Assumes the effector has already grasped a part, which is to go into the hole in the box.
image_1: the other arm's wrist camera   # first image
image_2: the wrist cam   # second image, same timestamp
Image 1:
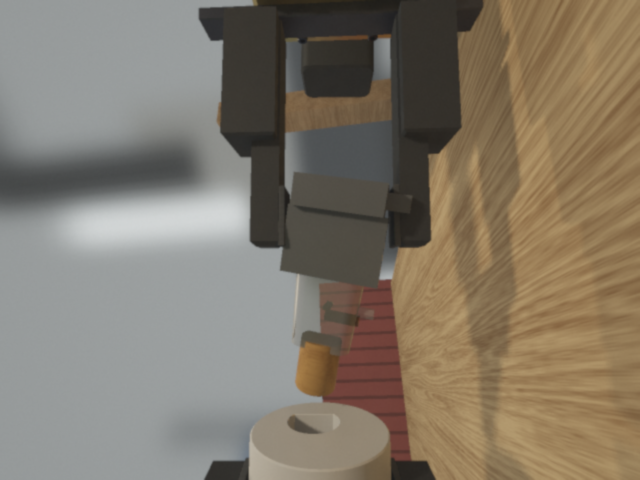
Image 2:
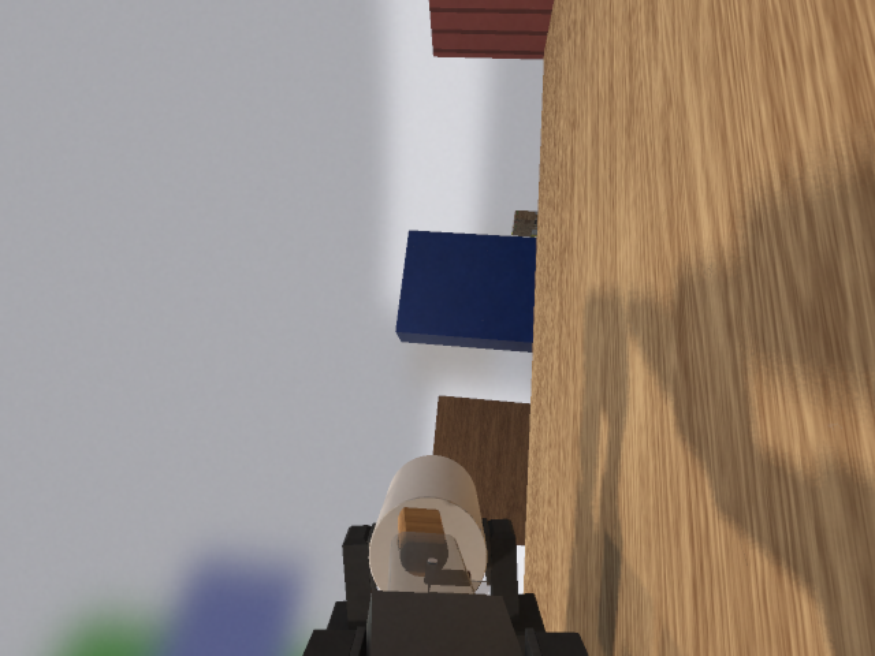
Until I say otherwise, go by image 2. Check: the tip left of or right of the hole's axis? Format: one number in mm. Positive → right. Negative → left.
-2.0
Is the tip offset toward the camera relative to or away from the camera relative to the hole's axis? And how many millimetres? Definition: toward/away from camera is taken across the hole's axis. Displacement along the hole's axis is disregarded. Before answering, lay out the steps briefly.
Image 2: tip at (419, 518), hole at (421, 541)
Image 1: tip at (314, 385), hole at (313, 421)
Let g be the gap along the axis, d the offset away from image 2's camera, and s the offset to the right in image 2
s ≈ -2.0 mm
In image 2 it looks -8.1 mm out along the axis: 0.43 g + 0.9 d + 0.01 s = -8.1
In image 1 it looks 13.4 mm out along the axis: 0.92 g - 0.39 d - 0.08 s = 13.4
Solving: g = 8.8 mm, d = -13.2 mm
Final answer: Toward, 13.2 mm
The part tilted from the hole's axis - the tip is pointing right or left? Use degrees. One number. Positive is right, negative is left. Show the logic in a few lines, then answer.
Tip at (419, 518)
50 mm back along its center line: (434, 622)
If it were straight, that would be at (408, 592)
The difference has a component of 29.5 px right
At about 3.44 px/mm, that's 29.5 / 3.44 = 8.6 mm
Its tail end leans asin(8.6 / 50) = 10° that way, so its tip points left
Final answer: -10
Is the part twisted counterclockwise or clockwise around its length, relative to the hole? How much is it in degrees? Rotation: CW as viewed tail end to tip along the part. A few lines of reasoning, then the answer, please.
Across its tip, its midline runs from (398, 517) to (438, 520)
Matched to the hole, that would run from (398, 521) to (439, 516)
So it's rolled about 12° clockwise
Final answer: Clockwise, 12 degrees
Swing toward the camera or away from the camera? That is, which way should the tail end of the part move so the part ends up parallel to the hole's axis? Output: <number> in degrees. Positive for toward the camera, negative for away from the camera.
+10
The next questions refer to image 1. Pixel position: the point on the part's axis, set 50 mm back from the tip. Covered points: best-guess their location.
(331, 271)
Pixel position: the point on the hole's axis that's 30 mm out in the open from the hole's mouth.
(313, 341)
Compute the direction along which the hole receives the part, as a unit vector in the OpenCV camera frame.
[0.00, 0.99, -0.10]
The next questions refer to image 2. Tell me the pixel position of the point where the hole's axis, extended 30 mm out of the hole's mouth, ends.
(416, 581)
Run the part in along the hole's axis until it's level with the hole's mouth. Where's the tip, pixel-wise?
(420, 509)
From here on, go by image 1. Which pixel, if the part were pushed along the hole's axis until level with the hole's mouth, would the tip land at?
(314, 406)
